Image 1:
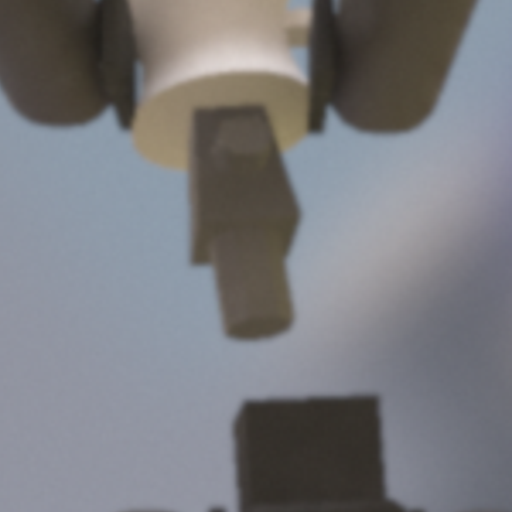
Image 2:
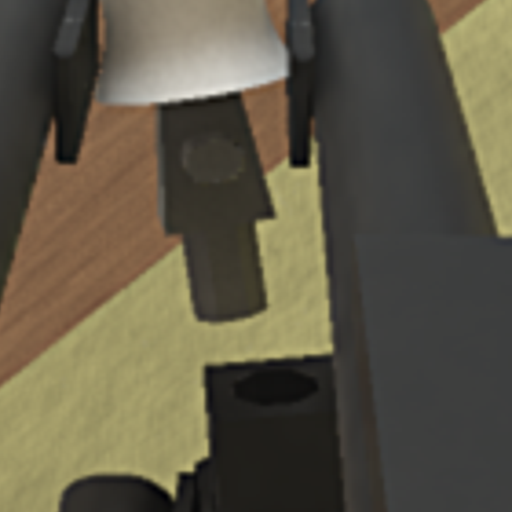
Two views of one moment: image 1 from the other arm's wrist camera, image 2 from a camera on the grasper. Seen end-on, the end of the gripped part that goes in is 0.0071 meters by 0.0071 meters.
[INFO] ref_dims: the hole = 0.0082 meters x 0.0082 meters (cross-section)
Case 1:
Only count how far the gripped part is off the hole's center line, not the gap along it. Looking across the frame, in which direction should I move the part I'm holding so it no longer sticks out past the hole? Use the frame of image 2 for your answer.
To the right.
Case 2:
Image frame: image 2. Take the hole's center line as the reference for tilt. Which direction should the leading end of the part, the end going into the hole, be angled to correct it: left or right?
left
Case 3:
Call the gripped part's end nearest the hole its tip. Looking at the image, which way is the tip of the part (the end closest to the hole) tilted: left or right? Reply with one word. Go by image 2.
right
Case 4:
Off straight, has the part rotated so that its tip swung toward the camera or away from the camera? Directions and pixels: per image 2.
Toward the camera
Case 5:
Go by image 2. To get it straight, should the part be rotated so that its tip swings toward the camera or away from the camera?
Away from the camera
